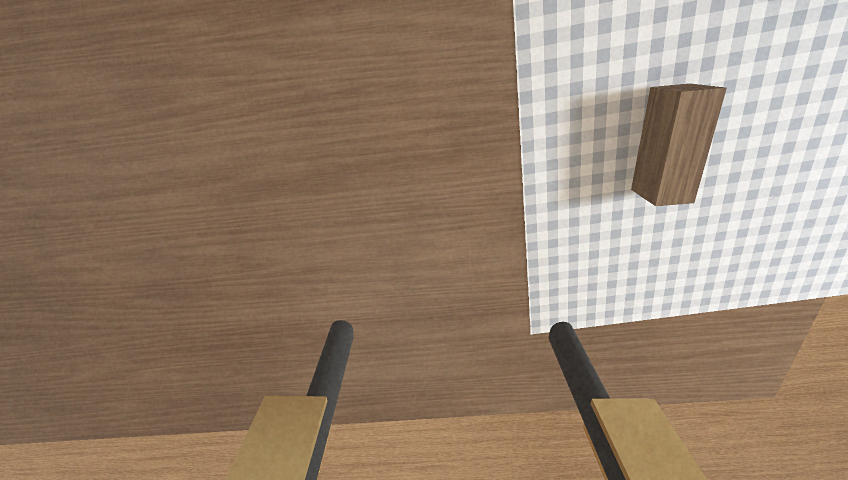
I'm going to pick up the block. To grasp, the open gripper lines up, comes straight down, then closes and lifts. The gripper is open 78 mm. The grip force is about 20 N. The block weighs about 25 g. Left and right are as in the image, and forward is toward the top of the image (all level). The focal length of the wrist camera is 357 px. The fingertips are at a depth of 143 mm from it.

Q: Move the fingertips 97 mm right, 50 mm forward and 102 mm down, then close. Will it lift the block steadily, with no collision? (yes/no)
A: no
